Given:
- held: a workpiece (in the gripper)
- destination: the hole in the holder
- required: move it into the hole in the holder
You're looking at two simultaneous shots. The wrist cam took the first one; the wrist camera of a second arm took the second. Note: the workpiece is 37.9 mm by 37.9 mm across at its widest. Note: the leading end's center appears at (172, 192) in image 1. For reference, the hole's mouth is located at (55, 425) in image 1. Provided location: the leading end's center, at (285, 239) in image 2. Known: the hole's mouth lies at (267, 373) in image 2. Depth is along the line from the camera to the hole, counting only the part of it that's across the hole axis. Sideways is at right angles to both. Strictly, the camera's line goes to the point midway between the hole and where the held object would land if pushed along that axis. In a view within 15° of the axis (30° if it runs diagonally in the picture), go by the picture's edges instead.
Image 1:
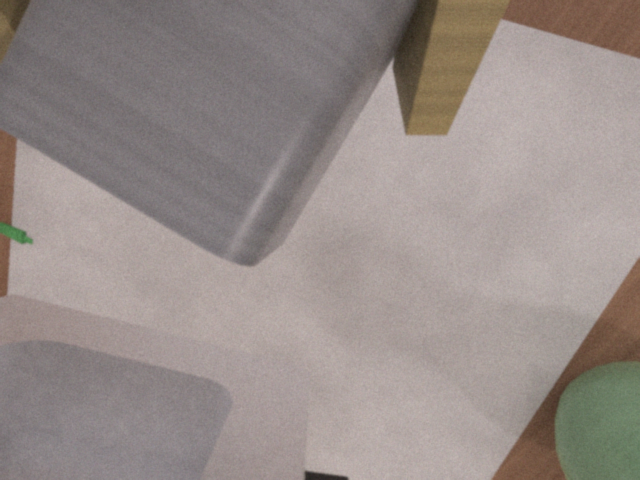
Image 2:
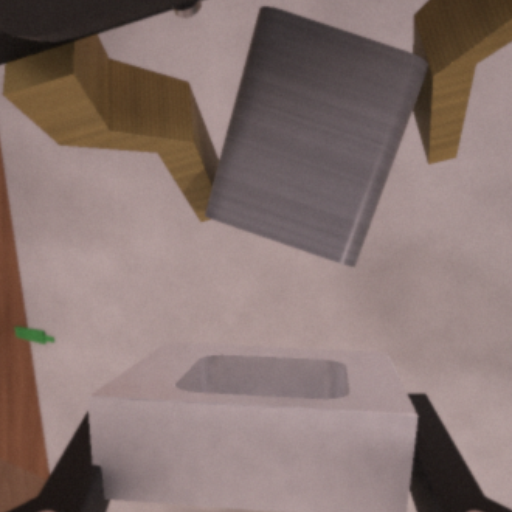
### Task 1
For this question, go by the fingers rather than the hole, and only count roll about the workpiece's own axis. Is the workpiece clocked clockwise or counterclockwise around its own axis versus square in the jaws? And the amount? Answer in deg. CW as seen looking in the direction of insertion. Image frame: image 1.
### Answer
Clockwise, 2 deg
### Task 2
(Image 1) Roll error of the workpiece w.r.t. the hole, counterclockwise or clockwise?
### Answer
Clockwise
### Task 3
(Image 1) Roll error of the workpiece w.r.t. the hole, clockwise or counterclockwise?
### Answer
Clockwise
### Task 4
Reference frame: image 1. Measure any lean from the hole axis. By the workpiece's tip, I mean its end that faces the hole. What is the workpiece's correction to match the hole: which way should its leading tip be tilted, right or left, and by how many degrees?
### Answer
Right, 14 degrees
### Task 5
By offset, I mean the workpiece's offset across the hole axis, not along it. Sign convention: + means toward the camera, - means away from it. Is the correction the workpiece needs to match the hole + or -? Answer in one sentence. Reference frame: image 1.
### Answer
The correction is +.
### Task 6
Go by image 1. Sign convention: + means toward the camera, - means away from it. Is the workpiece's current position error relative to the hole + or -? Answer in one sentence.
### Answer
The error is -.
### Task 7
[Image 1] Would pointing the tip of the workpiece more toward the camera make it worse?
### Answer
No
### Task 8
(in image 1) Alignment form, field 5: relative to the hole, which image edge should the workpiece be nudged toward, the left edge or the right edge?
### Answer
Left edge
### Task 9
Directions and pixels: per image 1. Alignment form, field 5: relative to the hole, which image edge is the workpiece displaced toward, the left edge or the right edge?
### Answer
Right edge
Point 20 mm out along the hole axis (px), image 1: (85, 279)
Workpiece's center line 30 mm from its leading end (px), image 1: (264, 25)
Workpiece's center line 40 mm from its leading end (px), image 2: (339, 70)
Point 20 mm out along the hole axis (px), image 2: (269, 293)
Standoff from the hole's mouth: 32.3 mm
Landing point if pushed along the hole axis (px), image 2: (281, 361)
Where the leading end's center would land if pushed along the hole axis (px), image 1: (132, 376)
